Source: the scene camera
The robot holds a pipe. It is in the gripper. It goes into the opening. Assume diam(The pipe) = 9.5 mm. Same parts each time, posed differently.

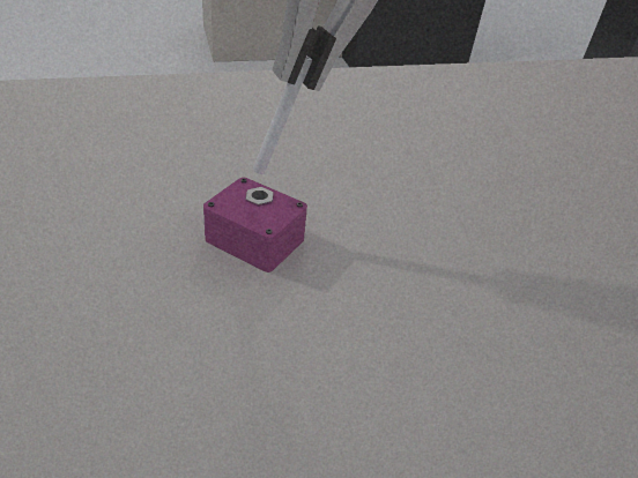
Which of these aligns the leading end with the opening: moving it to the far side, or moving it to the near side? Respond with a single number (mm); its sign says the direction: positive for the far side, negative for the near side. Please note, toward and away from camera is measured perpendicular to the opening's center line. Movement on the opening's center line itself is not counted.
-4.9
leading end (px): [258, 170]
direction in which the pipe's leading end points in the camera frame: [-0.37, 0.79, 0.50]

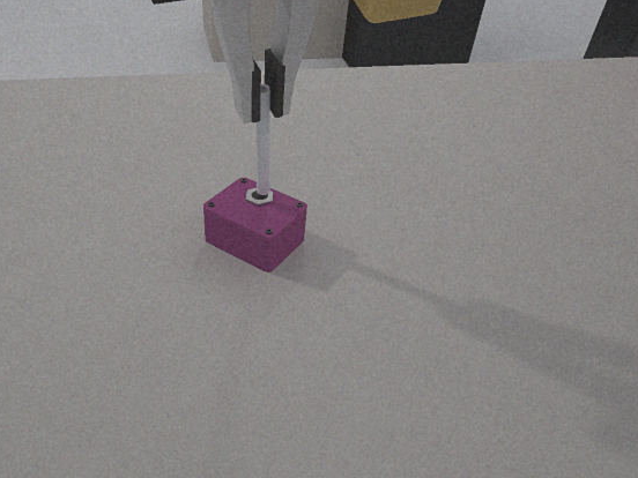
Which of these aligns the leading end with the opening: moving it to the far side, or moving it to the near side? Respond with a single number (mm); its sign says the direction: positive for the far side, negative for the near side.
4.4
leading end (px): [263, 190]
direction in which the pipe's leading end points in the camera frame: [-0.02, 0.64, 0.77]

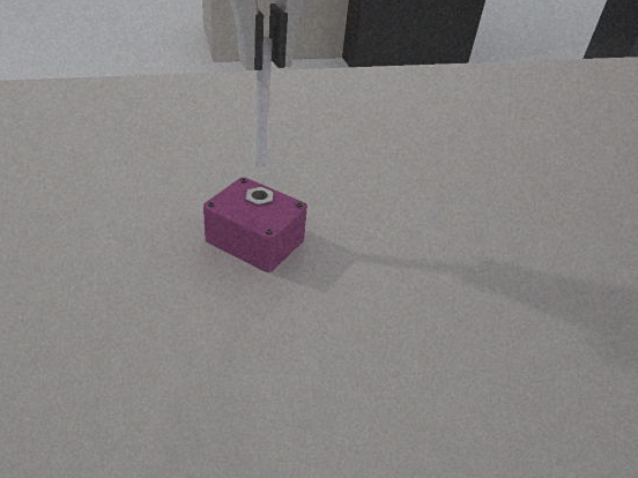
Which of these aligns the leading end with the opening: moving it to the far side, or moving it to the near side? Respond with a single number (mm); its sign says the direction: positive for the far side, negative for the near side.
-3.7
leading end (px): [259, 166]
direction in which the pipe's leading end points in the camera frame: [-0.06, 0.94, 0.34]
